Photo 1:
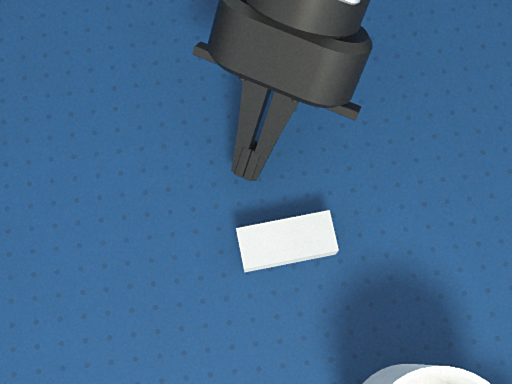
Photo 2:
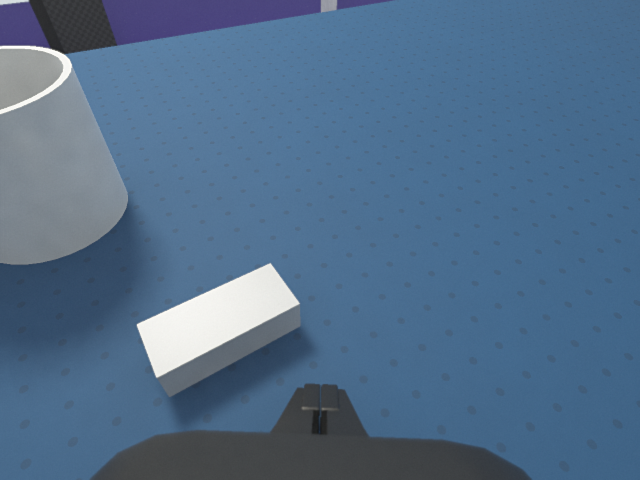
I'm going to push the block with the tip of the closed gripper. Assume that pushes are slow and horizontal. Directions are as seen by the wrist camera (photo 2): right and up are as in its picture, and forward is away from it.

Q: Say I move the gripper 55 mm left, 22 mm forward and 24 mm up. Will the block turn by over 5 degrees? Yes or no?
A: Yes

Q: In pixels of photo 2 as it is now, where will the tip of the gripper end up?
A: [194, 328]

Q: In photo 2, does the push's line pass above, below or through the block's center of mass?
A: Below it
